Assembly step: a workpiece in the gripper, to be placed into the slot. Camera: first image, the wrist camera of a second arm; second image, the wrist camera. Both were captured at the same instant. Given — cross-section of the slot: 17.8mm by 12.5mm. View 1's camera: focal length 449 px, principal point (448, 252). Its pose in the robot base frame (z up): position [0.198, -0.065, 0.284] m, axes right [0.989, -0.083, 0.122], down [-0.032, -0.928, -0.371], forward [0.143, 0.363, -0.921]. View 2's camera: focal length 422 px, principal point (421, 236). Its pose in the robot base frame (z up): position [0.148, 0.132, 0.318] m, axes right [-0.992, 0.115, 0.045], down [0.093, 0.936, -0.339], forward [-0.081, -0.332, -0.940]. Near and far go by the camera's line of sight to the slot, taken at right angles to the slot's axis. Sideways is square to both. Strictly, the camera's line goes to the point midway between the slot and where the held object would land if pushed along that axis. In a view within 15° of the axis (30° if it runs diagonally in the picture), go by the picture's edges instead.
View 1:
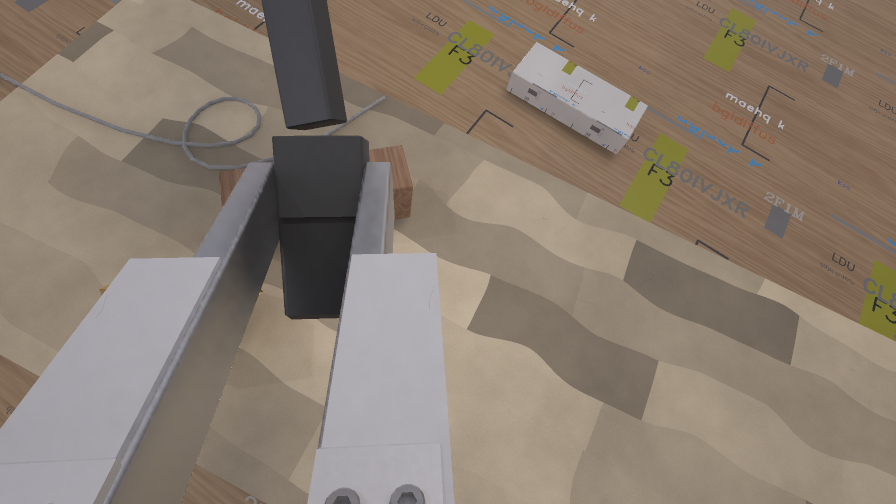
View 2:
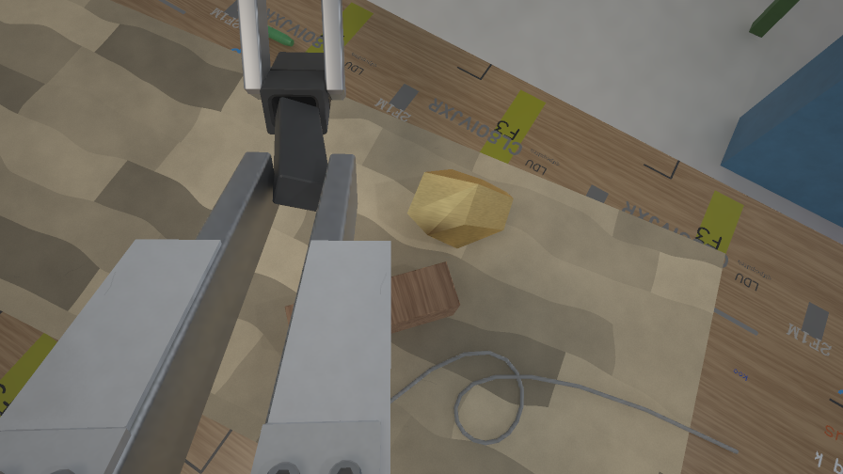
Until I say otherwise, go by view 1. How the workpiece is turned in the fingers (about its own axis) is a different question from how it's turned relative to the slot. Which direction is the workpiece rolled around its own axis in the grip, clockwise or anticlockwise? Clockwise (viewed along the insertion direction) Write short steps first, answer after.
Across its tip, its midline runs from (296, 129) to (339, 121)
Square in the fingers, that would run from (292, 129) to (341, 122)
So it's rolled about 20° clockwise
Answer: clockwise
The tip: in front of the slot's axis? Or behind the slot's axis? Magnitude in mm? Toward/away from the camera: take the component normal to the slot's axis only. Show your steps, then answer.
View 1: tip at (317, 125), slot at (323, 138)
View 2: tip at (297, 113), slot at (294, 112)
Let g be the gap along the axis, d the offset away from view 1's camera, and s the offset to the right in view 1
s ≈ -1.6 mm
In view 1 it looks 3.6 mm out along the axis: 1.0 g - 0.07 d = 3.6
In view 2 it looks 0.1 mm out along the axis: 0.4 g + 0.77 d + 0.5 s = 0.1
Solving: g = 3.6 mm, d = -0.7 mm
Answer: in front, 0.7 mm
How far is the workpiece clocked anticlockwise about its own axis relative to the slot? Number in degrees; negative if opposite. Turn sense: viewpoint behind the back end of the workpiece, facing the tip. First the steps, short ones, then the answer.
Across its tip, its midline runs from (296, 129) to (339, 121)
Matched to the slot, that would run from (292, 129) to (341, 122)
So it's rolled about 20° clockwise
Answer: -20
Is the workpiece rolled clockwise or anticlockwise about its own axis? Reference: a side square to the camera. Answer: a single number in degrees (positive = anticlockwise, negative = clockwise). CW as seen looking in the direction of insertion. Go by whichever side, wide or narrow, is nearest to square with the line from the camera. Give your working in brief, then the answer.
Across its tip, its midline runs from (296, 129) to (339, 121)
Square to the camera, that would run from (291, 128) to (342, 123)
So it's rolled about 31° clockwise
Answer: -31
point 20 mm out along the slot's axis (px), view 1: (319, 68)
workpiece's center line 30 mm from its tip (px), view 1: (297, 18)
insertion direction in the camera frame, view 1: [0.01, 0.98, 0.17]
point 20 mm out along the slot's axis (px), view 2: (288, 133)
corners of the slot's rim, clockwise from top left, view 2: (270, 97), (315, 97), (318, 126), (275, 126)
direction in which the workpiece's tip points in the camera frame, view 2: [-0.25, -0.61, 0.75]
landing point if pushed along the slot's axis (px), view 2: (298, 110)
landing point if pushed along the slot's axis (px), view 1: (318, 138)
